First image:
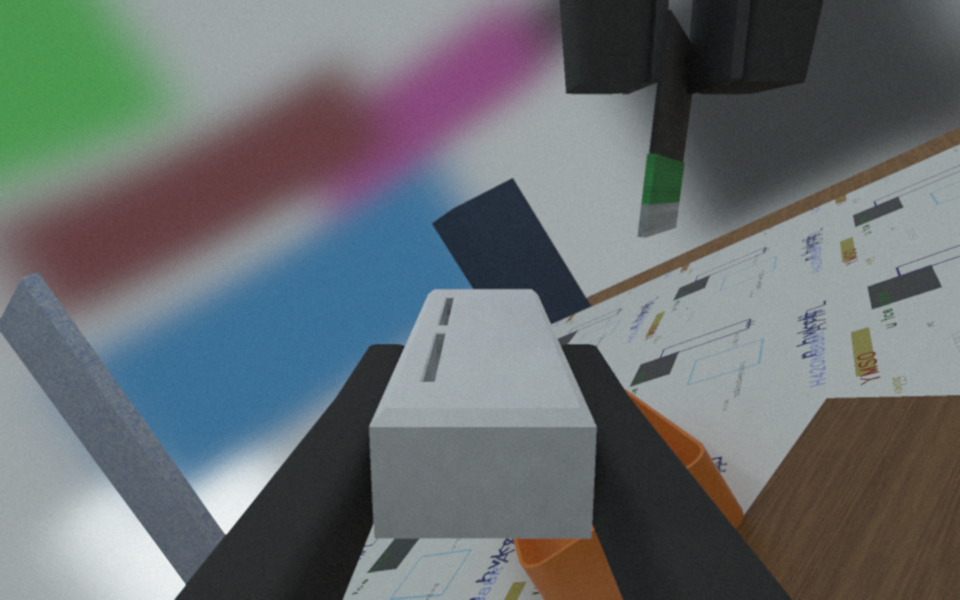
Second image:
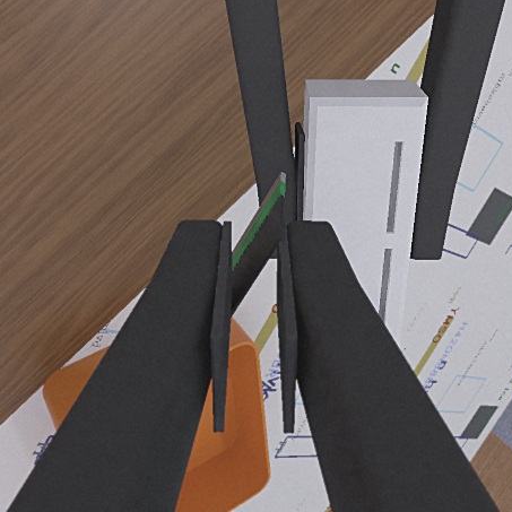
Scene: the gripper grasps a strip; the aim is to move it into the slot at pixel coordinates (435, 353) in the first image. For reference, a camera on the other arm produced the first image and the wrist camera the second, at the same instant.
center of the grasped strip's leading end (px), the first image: (659, 231)
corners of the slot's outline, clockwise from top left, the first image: (436, 331), (445, 331), (434, 381), (422, 381)
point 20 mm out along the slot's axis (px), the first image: (433, 220)
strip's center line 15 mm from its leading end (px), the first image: (673, 120)
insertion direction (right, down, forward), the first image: [0.00, 0.98, 0.21]
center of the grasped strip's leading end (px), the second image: (256, 216)
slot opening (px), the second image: (394, 188)
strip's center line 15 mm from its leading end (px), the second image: (251, 255)
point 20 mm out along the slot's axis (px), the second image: (414, 231)
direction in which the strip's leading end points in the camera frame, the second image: [0.09, -0.39, 0.92]
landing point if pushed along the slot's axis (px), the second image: (256, 178)
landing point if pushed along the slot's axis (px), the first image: (650, 358)
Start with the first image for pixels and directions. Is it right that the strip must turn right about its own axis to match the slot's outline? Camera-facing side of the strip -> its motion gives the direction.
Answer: yes
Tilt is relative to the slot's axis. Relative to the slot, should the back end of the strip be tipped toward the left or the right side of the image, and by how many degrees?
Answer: Toward the left side, 3.4 degrees
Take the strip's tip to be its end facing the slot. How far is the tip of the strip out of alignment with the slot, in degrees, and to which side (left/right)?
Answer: 3.4 degrees, left
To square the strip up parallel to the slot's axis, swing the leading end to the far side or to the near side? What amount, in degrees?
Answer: 0.6 deg to the far side
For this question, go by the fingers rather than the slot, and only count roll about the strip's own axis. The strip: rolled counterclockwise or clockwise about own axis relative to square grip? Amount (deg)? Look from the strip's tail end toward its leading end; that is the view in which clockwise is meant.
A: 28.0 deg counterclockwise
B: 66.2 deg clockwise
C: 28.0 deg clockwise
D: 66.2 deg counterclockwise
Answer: C
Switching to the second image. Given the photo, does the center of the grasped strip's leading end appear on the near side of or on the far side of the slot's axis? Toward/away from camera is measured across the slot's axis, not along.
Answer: near side
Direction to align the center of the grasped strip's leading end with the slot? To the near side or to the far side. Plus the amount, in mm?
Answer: 11 mm to the far side
